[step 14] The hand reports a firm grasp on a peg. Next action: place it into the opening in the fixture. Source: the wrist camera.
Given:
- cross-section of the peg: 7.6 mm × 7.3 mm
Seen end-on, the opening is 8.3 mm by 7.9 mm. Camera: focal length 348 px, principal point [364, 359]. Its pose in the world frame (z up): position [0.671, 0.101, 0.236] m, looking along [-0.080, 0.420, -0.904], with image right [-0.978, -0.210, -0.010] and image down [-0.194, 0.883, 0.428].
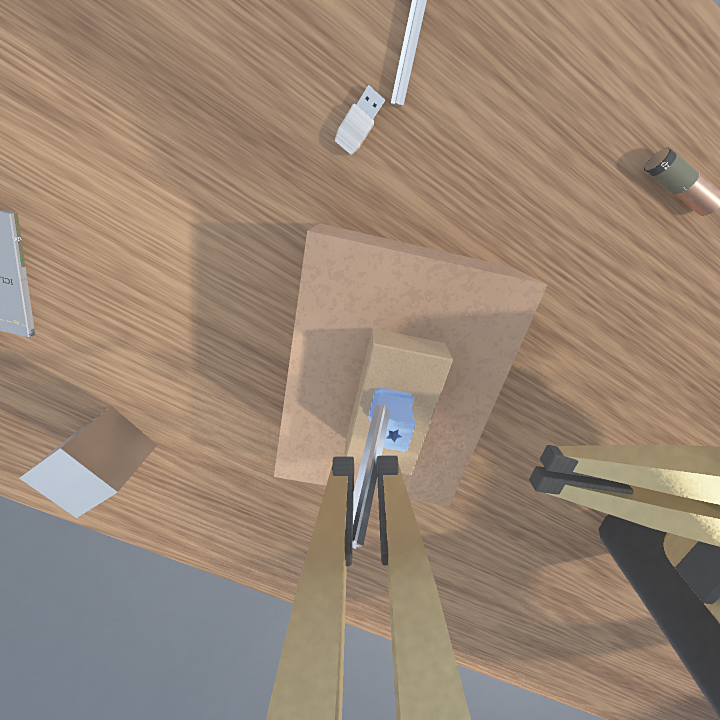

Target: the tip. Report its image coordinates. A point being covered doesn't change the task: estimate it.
[382, 408]
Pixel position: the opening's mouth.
[393, 435]
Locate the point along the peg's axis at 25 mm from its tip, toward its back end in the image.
[372, 453]
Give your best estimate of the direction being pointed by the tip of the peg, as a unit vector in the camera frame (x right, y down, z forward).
[0.21, -0.65, 0.73]
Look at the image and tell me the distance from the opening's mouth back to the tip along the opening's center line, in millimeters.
5.3
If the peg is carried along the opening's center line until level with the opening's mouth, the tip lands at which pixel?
[381, 402]
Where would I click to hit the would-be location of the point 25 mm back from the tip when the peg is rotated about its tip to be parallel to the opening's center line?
[384, 442]
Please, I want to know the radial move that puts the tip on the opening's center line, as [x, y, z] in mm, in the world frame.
[-10.5, 18.0, 0.0]
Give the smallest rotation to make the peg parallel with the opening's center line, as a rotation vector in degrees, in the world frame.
[18, -8, 0]
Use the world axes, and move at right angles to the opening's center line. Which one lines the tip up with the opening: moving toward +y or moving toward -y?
+y
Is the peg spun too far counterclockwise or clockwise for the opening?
Counterclockwise
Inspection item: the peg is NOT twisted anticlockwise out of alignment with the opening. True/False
False
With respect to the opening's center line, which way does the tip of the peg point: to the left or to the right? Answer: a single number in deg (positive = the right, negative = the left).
13.0
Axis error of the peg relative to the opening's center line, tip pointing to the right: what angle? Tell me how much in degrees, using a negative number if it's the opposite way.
13.0
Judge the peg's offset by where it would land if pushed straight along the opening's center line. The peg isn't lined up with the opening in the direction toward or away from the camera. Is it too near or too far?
Too near
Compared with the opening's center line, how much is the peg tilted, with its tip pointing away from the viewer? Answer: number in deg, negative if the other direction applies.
-15.4
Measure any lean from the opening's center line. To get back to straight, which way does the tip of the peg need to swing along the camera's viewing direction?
Away from the camera
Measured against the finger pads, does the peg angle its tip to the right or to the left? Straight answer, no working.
right
